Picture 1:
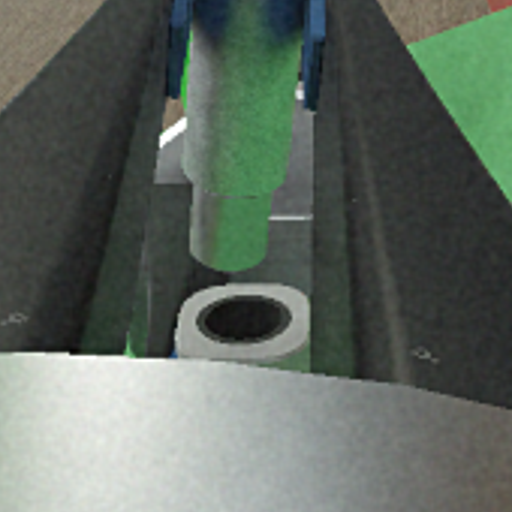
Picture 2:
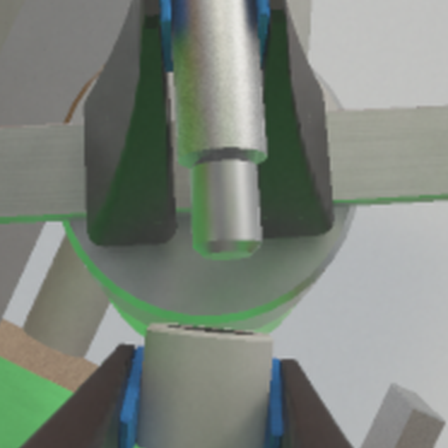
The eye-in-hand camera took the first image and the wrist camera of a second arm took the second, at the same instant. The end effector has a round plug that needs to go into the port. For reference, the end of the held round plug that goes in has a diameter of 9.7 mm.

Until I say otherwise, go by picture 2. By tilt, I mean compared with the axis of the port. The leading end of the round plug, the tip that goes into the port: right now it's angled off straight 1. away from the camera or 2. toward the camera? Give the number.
2
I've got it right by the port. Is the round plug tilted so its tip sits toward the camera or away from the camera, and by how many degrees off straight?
Tip toward the camera, 8°
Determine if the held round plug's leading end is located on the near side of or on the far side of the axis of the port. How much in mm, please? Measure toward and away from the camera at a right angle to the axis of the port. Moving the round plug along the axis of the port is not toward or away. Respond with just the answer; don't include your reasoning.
Far side, 1.3 mm
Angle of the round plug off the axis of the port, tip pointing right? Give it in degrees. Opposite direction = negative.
8
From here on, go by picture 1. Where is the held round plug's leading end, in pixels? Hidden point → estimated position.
(227, 255)
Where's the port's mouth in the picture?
(243, 319)
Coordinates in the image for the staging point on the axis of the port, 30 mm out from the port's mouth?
(228, 113)
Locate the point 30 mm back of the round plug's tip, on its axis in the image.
(245, 53)
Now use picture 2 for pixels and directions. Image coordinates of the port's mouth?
(211, 330)
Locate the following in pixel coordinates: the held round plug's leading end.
(227, 255)
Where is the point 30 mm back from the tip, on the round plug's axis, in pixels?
(216, 54)
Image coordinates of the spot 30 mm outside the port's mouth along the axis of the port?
(230, 117)
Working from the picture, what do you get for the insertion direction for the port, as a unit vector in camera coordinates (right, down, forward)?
[-0.09, 0.99, -0.11]
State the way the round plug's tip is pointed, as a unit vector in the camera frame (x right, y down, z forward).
[0.05, 0.97, -0.26]
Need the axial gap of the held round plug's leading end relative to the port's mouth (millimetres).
10.6 mm
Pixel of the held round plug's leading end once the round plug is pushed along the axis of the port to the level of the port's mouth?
(220, 330)
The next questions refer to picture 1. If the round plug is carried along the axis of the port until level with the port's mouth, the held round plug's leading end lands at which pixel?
(232, 324)
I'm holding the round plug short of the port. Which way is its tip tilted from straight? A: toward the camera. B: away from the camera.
B
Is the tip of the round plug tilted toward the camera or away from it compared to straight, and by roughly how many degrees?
Away from the camera, 9°
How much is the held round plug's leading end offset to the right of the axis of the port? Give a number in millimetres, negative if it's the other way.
-1.5
